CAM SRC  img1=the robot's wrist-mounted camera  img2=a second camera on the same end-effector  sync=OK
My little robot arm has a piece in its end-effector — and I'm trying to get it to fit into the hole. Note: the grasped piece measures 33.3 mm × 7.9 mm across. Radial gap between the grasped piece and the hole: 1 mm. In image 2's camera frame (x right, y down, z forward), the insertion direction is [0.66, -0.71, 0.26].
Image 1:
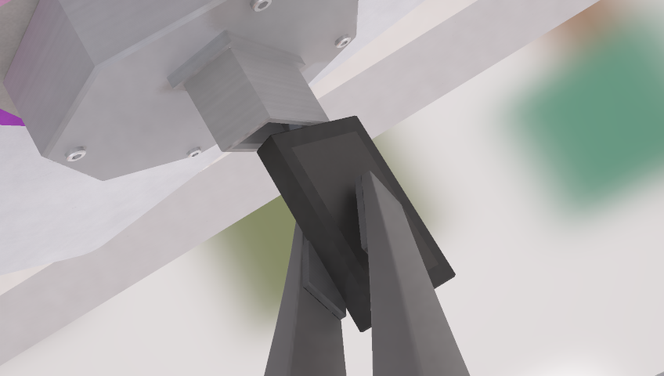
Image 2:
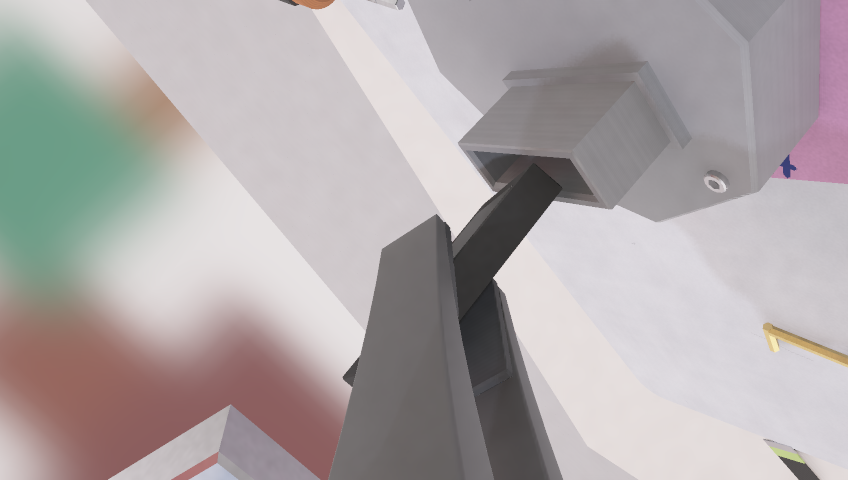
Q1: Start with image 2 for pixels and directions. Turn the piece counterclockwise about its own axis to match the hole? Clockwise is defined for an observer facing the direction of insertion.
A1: No
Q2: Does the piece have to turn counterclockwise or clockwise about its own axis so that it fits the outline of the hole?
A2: Clockwise
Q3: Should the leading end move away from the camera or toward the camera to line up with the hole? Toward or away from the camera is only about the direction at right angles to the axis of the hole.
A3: Toward
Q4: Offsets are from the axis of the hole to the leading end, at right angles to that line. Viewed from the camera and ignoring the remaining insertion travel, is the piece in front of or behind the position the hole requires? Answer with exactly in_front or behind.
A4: behind
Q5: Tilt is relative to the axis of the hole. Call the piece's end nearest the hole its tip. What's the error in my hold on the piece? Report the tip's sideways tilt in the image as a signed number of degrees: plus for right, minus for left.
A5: -3°
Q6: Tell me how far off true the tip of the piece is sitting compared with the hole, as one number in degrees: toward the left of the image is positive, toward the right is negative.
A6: 3°
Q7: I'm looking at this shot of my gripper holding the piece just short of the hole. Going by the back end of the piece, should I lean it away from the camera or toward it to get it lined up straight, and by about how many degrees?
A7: Away from the camera, 3°
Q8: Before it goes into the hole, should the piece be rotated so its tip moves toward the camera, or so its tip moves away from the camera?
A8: It should be rotated so its tip moves toward the camera.
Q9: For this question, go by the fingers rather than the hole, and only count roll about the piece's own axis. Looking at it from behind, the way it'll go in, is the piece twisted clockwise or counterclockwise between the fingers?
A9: counterclockwise
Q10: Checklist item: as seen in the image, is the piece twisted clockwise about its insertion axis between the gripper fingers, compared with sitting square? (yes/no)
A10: No
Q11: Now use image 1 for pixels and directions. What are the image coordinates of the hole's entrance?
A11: (282, 136)
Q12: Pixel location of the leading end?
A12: (308, 131)
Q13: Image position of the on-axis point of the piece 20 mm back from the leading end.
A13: (345, 193)
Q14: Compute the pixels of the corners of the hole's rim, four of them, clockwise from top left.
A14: (236, 146), (267, 124), (320, 128), (294, 146)
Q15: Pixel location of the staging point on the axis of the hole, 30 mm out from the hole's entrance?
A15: (339, 233)
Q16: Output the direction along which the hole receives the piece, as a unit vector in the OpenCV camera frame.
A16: [-0.51, -0.85, 0.13]
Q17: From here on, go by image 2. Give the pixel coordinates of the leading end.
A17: (520, 195)
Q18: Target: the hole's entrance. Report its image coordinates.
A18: (527, 174)
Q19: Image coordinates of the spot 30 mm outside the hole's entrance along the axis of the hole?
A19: (433, 276)
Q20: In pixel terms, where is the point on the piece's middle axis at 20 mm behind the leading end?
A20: (466, 263)
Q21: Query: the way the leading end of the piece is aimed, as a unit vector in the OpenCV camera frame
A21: [0.61, -0.73, 0.31]
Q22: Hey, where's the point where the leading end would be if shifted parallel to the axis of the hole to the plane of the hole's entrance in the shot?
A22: (525, 190)
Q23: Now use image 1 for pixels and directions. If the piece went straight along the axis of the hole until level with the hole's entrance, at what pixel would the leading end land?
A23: (305, 126)
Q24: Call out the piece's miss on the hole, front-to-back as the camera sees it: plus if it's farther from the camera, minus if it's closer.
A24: +3 mm
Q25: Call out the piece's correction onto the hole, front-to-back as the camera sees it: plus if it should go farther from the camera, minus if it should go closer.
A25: -3 mm
